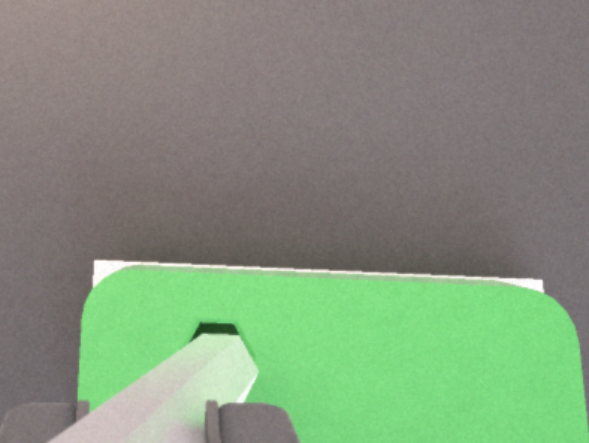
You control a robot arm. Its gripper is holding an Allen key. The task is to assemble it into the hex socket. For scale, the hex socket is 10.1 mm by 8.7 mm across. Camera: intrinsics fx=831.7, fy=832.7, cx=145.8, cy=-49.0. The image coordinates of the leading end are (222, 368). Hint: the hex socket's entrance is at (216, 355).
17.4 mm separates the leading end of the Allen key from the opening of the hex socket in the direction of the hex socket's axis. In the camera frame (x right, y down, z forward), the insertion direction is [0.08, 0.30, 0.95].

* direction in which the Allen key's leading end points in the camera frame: [0.25, 0.29, 0.92]
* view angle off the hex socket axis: 9°
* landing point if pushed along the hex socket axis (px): (221, 347)
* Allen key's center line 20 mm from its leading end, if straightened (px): (223, 403)

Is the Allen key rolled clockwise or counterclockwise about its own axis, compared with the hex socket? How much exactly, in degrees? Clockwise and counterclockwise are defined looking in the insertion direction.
2° counterclockwise

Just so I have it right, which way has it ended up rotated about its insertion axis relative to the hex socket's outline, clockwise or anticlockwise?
Anticlockwise

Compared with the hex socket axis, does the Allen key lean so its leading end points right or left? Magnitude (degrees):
10° right

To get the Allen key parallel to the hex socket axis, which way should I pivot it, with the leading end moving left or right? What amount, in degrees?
10° left

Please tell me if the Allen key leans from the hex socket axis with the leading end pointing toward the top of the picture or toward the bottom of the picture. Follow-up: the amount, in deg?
0°

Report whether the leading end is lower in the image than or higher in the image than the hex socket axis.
higher
